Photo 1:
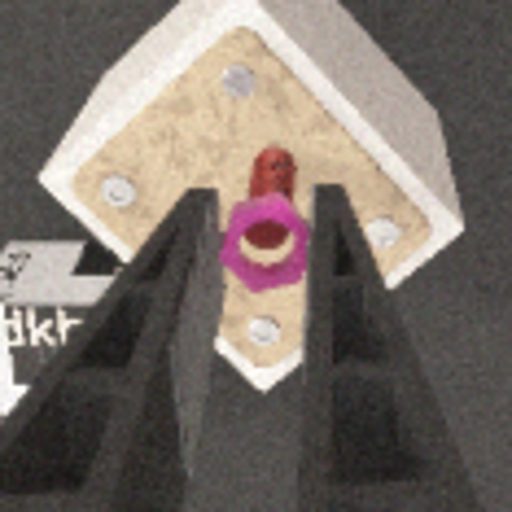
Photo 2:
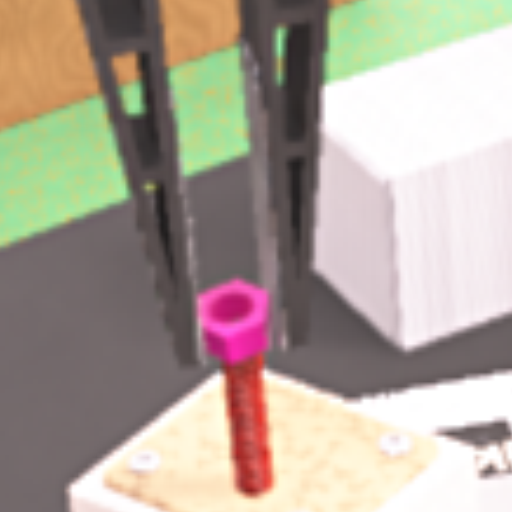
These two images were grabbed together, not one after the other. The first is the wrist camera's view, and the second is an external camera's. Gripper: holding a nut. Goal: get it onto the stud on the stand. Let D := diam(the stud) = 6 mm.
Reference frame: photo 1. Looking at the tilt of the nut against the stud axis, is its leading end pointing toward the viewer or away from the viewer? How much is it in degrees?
away, 9.0 degrees

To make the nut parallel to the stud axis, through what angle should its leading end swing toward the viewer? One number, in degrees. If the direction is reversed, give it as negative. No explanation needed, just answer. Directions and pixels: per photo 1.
+9.0

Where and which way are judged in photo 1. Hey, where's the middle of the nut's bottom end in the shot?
(266, 236)

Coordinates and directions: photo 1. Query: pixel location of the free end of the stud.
(266, 228)

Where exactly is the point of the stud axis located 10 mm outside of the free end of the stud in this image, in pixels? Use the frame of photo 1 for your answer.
(261, 261)

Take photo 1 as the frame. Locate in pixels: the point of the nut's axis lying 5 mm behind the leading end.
(267, 247)

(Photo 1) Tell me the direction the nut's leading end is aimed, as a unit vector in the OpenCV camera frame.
[-0.10, -0.30, 0.95]

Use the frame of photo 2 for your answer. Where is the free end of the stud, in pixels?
(240, 353)

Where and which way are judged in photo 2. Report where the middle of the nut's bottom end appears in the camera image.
(237, 336)

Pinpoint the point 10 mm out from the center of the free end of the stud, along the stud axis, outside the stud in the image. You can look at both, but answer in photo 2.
(233, 290)

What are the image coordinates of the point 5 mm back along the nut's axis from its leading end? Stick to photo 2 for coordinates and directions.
(231, 308)

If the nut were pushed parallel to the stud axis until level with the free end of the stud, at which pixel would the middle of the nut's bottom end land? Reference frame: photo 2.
(238, 353)

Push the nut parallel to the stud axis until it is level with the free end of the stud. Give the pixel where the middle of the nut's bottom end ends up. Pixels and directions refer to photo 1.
(267, 228)
